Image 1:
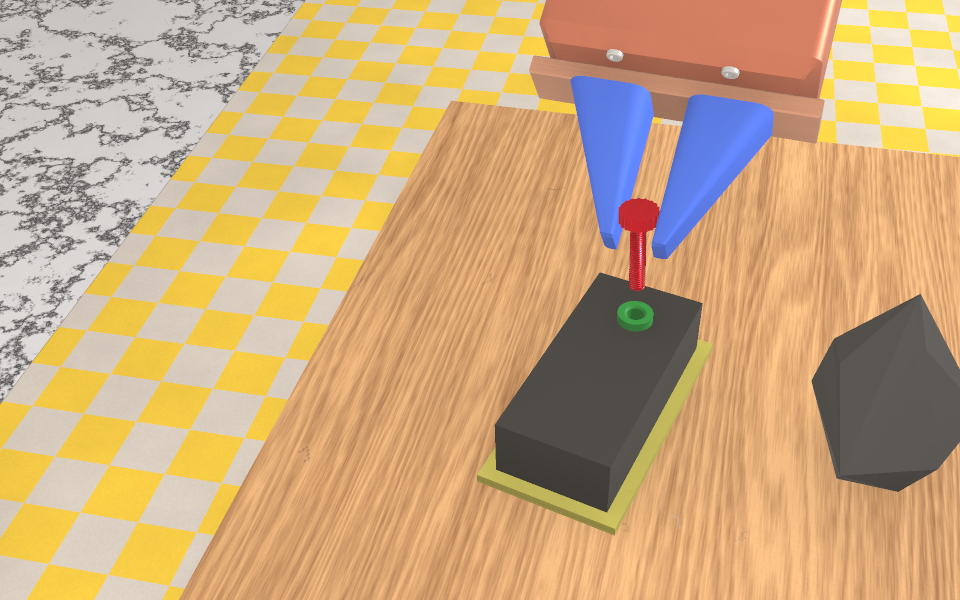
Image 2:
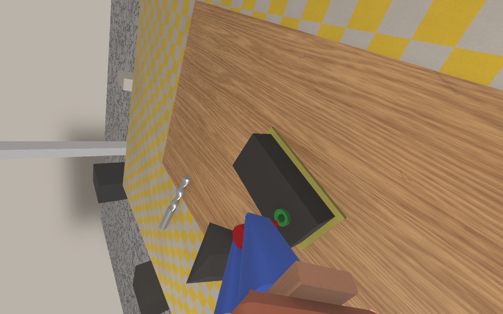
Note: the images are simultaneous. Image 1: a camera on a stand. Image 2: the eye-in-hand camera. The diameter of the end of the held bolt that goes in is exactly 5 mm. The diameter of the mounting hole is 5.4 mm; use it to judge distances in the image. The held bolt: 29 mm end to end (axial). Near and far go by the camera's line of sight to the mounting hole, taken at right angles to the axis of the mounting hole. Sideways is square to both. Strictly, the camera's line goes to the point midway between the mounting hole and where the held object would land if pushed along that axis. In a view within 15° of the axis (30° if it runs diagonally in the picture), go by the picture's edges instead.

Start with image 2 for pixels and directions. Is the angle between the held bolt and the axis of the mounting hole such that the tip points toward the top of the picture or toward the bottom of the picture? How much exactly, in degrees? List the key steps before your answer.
Tip at (275, 224)
20 mm back along its center line: (251, 232)
If it were straight, that would be at (251, 233)
The difference has a component of 0.5 px toward the top of the picture
At about 1.96 px/mm, that's 0.5 / 1.96 = 0.3 mm
Its rear end leans asin(0.3 / 20) = 1° that way, so its tip points toward the bottom of the picture
Final answer: down, 1°
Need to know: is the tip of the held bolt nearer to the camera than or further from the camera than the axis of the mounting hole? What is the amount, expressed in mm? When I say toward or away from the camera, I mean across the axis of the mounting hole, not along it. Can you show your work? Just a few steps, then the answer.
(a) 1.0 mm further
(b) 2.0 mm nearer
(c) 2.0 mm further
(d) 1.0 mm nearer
Image 2: tip at (275, 224), mounting hole at (280, 217)
Image 1: tip at (636, 286), mounting hole at (635, 312)
Let g be the gap along the axis, d the offset away from image 2's camera, and s the offset downward in image 2
s ≈ 2.4 mm
In image 2 it looks 4.1 mm out along the axis: 0.69 g + 0.73 d - 0.01 s = 4.1
In image 1 it looks 8.1 mm out along the axis: 0.75 g - 0.38 d + 0.54 s = 8.1
Solving: g = 8.1 mm, d = -2.0 mm
Final answer: b
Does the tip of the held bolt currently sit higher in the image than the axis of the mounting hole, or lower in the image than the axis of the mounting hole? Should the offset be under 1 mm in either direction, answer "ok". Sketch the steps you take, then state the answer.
Tip at (275, 224), mounting hole at (280, 217)
Gap along the axis ≈ 8.1 mm
Pushed straight in, it lands at (284, 220)
Its miss has a component of 4.0 px toward the bottom of the picture
Scale that way ≈ 1.67 px/mm
Offset = 4.0 / 1.67 = 2.4 mm
Final answer: lower
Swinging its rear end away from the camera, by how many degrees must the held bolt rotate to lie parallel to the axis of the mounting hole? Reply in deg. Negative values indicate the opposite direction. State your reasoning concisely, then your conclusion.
If it were straight, the held bolt would be seen about 45° from end-on
It's seen about 43° from end-on
Its rear end leans 45 - 43 = 2° nearer to the camera, so its tip points further from the camera
Final answer: 2
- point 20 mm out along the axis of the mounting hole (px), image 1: (639, 262)
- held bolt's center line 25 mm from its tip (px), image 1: (638, 219)
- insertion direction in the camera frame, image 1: [0.03, 0.76, 0.65]
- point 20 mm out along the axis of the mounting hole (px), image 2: (258, 226)
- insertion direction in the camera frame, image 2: [0.74, -0.05, 0.67]
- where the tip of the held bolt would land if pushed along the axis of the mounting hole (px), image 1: (635, 306)
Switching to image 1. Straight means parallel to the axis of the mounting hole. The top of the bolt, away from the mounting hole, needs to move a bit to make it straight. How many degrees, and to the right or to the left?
3° to the right
